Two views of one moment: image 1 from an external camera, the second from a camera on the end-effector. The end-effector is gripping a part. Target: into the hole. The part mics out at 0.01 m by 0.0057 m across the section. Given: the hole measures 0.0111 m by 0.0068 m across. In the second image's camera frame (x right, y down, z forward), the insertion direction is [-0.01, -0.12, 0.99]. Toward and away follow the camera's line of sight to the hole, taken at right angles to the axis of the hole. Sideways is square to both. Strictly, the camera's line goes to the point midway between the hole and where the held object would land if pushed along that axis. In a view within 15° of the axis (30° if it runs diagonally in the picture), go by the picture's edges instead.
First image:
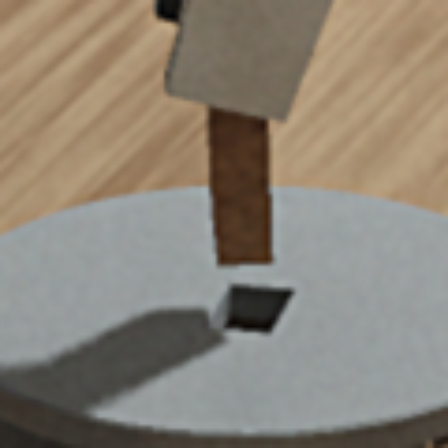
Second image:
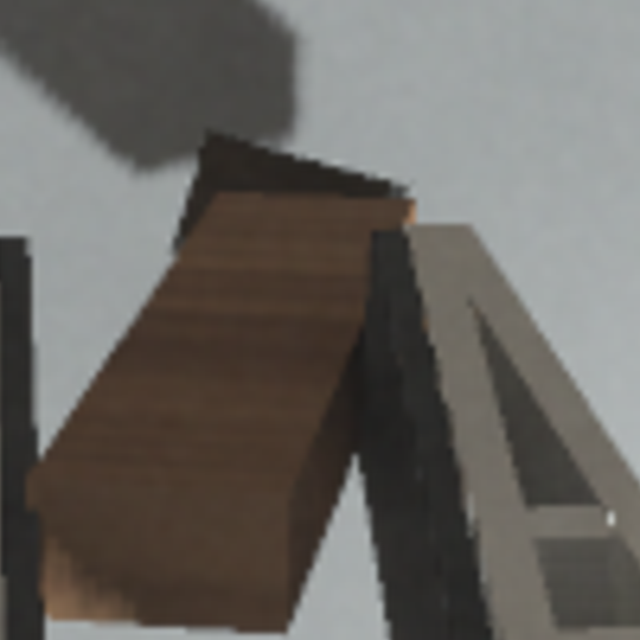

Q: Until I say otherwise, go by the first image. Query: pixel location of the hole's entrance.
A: [249, 308]

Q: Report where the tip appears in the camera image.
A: [241, 234]

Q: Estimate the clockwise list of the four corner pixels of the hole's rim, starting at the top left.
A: [229, 283], [294, 289], [270, 333], [204, 327]

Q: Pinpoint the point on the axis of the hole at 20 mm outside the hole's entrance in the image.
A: [247, 127]

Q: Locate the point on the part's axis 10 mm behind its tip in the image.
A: [239, 156]

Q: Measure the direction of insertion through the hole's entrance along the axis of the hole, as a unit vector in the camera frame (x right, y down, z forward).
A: [0.05, 0.94, 0.33]

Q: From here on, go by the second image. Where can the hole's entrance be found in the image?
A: [288, 218]

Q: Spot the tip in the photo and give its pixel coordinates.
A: [315, 250]

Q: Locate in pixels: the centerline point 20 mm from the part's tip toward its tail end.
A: [257, 363]

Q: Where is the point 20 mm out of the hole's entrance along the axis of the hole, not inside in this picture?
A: [337, 336]

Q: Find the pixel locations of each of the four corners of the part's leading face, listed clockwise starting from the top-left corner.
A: [218, 191], [414, 199], [412, 308], [217, 299]

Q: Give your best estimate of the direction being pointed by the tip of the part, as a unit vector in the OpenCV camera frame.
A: [0.24, -0.09, 0.97]

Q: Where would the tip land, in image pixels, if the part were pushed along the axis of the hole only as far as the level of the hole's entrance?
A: [296, 206]

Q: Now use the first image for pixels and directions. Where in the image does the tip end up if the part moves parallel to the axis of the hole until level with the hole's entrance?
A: [242, 306]

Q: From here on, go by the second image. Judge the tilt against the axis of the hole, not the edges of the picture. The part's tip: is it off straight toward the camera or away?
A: Away, by 7.4°.

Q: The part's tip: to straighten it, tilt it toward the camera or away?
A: Toward, by 7.4°.

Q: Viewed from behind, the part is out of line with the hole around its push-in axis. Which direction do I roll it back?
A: Clockwise

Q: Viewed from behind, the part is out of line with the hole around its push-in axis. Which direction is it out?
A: Counterclockwise

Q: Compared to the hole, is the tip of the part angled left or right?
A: Right.

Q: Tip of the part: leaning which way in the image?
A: Right

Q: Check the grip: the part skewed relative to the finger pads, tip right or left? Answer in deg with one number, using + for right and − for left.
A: 13.5

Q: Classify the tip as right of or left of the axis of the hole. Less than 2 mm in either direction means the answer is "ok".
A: ok
